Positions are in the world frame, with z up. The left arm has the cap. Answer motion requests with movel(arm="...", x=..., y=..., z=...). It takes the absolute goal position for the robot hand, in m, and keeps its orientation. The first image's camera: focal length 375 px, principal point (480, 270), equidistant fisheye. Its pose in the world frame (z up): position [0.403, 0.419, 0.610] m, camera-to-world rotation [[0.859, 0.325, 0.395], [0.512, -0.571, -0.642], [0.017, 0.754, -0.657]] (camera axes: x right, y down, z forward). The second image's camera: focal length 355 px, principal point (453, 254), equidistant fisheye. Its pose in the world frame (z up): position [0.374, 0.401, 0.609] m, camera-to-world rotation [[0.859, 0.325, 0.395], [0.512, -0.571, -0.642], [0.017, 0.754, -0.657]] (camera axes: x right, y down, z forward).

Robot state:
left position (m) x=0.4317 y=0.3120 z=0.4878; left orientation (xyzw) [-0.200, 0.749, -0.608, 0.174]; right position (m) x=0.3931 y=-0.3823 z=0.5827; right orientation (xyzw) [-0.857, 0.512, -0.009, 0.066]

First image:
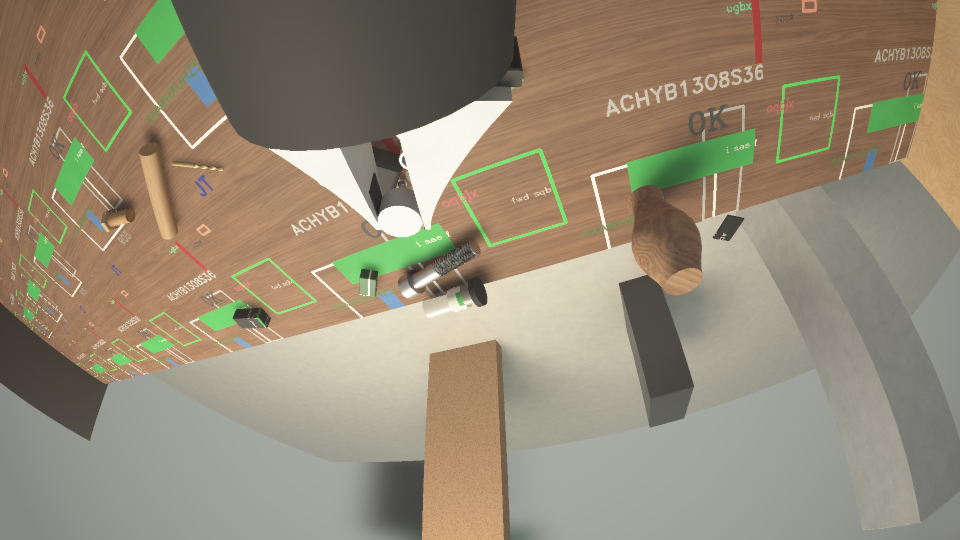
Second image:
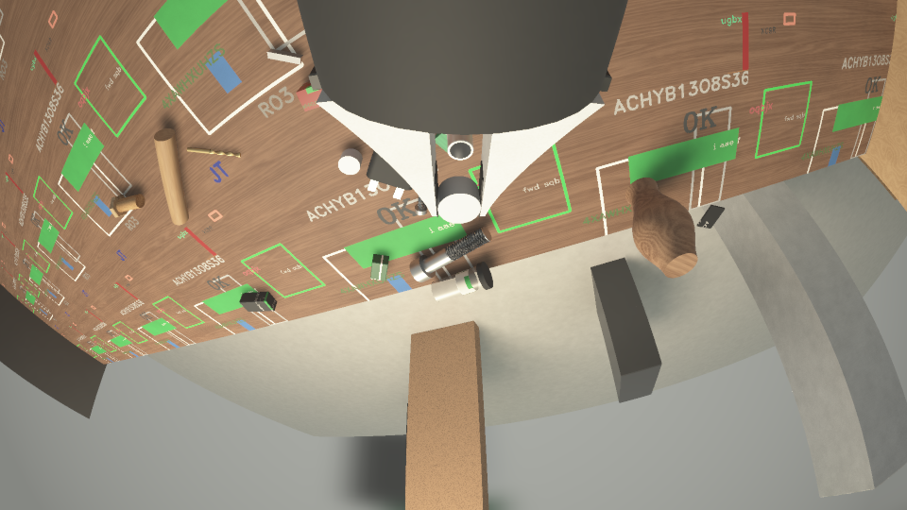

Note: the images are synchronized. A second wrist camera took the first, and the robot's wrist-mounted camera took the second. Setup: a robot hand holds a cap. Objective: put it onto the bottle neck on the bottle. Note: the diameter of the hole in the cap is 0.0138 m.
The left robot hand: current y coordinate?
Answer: 0.3120 m
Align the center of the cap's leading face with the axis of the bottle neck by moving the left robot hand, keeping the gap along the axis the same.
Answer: movel(arm="left", x=0.4327, y=0.3139, z=0.4880)
